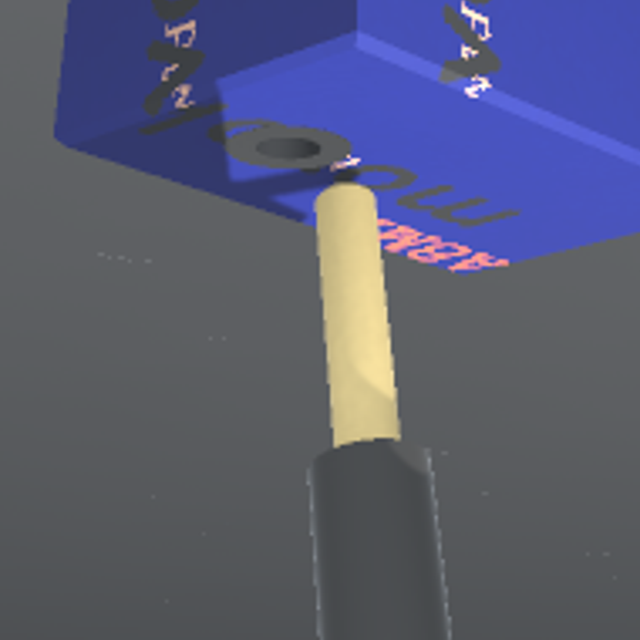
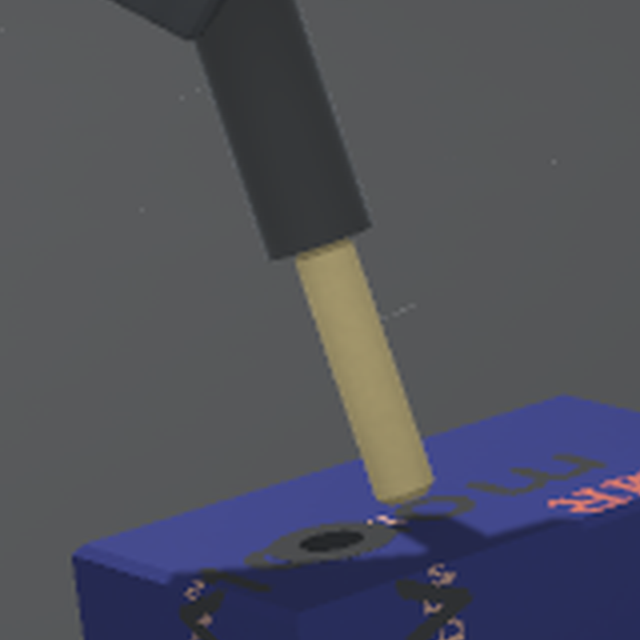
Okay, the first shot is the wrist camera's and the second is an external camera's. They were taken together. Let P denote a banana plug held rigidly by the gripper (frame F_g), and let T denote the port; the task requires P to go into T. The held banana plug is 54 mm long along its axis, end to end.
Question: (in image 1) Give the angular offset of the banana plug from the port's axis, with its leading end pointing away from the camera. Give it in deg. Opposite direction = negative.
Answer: 13
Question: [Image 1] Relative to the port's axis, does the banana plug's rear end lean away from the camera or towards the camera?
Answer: Towards
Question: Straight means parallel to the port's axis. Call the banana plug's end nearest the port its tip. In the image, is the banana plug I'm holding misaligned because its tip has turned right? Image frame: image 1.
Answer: No
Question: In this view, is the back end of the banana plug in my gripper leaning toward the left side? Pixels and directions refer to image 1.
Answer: No
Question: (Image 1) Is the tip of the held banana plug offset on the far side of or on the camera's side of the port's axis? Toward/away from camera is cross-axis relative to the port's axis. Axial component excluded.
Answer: Far side
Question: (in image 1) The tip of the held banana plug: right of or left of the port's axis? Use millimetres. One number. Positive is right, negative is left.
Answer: 3.8
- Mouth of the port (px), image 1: (288, 147)
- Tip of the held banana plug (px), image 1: (344, 193)
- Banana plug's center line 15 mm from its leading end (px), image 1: (364, 415)
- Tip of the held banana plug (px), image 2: (408, 498)
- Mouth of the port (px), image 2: (331, 541)
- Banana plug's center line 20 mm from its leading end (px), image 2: (311, 214)
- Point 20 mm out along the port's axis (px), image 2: (293, 247)
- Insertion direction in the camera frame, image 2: [0.08, 0.97, 0.21]
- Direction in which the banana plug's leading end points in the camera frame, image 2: [0.30, 0.95, 0.11]
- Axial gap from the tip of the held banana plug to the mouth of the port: 1.4 mm
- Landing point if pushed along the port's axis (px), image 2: (410, 519)
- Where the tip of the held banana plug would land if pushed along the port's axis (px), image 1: (344, 171)
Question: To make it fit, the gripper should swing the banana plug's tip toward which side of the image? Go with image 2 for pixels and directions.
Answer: Left
